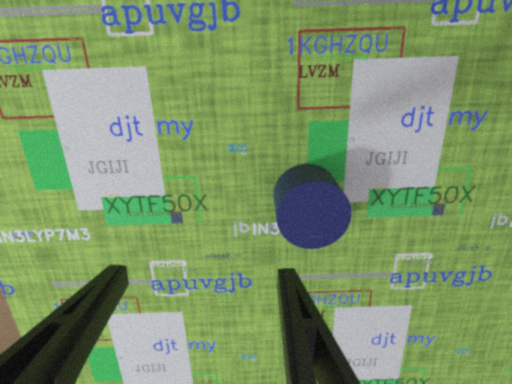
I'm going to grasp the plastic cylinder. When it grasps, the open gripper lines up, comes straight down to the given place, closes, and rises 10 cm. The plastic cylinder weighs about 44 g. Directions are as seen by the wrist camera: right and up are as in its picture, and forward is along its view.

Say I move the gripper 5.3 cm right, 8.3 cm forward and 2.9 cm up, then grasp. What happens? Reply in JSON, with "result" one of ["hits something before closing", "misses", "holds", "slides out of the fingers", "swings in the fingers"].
{"result": "holds"}
